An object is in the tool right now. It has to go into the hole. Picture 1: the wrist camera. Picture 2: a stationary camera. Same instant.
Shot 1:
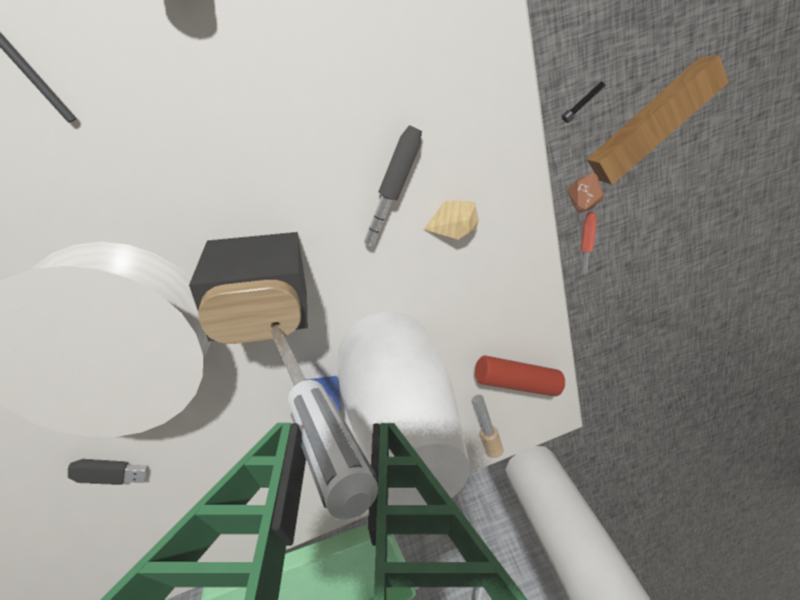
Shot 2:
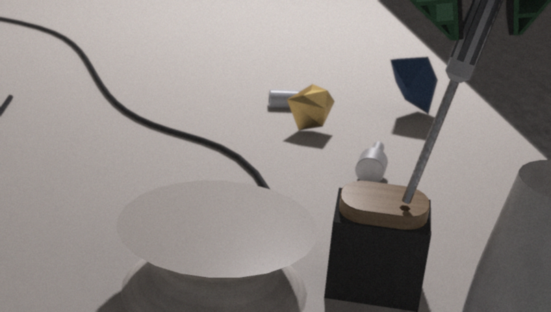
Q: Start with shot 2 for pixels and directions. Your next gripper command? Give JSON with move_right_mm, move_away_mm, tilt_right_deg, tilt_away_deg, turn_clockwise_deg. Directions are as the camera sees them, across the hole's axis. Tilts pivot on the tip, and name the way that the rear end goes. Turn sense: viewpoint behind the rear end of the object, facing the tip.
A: {"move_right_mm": 0.0, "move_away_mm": -0.1, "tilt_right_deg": -12, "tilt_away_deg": -16, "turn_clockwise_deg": 1}
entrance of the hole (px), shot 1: (276, 326)
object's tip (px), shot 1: (275, 330)
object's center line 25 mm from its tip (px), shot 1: (284, 349)
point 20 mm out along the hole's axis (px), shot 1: (274, 353)
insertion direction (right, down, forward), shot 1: [-0.21, -0.54, 0.81]
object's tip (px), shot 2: (405, 202)
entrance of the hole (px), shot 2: (404, 208)
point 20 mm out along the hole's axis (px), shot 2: (410, 173)
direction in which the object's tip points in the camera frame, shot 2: [-0.32, 0.91, 0.27]
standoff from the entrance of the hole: 3.4 mm
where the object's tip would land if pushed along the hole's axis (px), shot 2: (404, 208)
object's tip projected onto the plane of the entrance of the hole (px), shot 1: (275, 326)
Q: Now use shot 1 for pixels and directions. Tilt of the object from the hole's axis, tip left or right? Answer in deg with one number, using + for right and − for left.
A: -9.5
